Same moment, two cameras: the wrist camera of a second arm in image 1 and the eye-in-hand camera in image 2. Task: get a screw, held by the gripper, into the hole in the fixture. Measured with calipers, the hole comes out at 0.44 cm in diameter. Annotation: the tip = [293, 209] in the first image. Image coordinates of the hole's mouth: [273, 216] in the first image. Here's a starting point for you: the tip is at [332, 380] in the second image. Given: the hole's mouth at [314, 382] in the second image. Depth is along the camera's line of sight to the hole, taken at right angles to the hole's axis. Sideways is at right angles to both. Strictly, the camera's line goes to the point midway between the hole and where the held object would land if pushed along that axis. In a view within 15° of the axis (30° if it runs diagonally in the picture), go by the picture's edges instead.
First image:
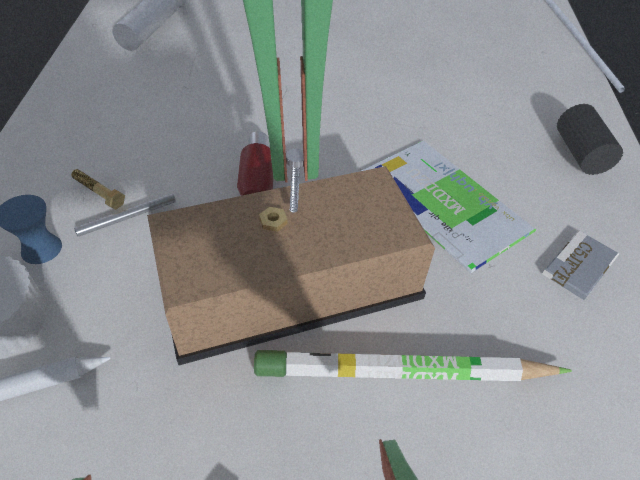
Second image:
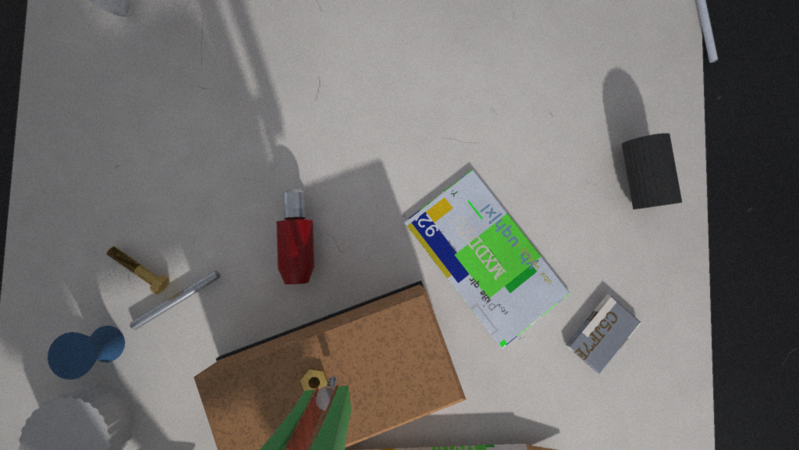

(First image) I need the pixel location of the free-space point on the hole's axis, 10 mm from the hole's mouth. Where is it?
[272, 197]

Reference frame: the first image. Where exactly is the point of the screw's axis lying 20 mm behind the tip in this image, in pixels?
[295, 166]

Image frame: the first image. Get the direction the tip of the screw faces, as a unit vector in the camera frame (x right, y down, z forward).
[-0.08, 0.67, 0.74]

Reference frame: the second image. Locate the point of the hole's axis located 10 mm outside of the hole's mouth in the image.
[309, 391]

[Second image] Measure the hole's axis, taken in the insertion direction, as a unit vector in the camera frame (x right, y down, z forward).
[-0.04, 0.08, 1.00]

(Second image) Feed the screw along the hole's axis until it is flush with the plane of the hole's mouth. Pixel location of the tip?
[333, 378]

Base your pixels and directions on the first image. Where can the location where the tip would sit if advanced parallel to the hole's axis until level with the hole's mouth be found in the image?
[293, 214]

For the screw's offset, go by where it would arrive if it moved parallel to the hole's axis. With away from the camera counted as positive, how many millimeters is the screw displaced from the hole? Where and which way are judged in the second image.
-4.4 mm

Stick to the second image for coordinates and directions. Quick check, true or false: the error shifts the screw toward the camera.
True

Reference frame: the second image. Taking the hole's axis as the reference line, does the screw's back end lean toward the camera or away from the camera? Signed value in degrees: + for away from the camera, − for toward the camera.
-3

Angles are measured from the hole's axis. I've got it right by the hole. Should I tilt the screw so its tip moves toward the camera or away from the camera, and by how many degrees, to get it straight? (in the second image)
Tip toward the camera, 3°

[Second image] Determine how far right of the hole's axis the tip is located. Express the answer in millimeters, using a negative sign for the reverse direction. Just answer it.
6.0

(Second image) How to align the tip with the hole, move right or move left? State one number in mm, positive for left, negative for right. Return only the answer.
6.0

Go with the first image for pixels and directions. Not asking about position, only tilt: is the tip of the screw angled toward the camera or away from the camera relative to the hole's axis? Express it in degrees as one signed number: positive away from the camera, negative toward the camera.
-3

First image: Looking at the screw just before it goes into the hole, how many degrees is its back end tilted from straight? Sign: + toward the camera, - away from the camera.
-3°
